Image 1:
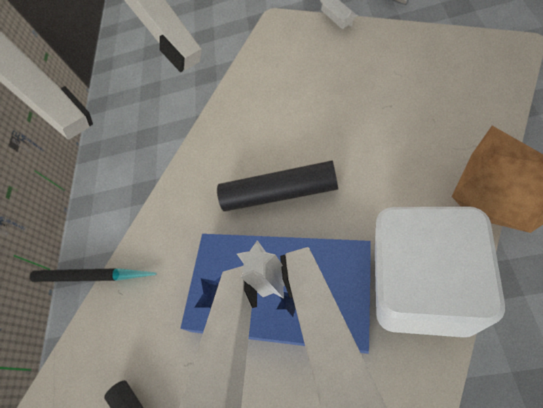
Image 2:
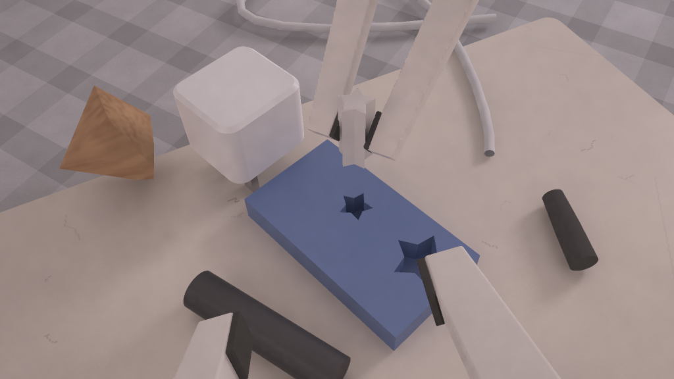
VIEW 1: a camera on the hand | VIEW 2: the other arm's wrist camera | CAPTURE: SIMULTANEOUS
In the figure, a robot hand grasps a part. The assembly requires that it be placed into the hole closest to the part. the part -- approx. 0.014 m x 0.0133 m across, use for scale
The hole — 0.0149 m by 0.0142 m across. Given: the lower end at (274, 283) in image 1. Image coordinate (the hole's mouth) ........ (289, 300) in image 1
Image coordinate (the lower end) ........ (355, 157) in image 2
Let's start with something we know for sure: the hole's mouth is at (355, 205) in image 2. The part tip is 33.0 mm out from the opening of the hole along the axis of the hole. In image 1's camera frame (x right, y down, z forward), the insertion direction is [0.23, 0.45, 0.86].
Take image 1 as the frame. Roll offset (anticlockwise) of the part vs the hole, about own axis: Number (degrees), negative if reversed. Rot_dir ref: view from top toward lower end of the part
20

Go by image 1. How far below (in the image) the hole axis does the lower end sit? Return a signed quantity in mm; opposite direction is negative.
0
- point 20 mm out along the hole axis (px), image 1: (281, 291)
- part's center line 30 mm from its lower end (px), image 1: (255, 261)
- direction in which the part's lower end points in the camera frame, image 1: [0.23, 0.45, 0.86]
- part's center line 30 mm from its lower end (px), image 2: (355, 103)
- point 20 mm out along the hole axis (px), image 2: (355, 177)
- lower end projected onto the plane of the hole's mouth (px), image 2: (355, 205)
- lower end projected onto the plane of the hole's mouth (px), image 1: (289, 300)
